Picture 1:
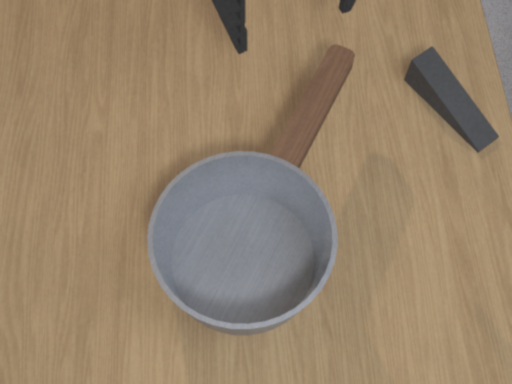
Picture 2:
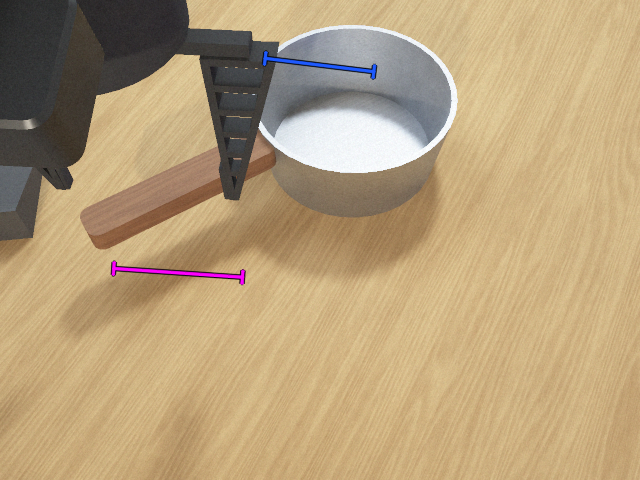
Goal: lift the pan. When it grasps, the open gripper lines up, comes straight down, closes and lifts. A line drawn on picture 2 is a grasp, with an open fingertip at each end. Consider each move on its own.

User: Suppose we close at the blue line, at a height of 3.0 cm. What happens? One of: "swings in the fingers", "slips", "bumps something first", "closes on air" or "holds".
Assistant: swings in the fingers

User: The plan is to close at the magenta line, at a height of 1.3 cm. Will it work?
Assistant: No
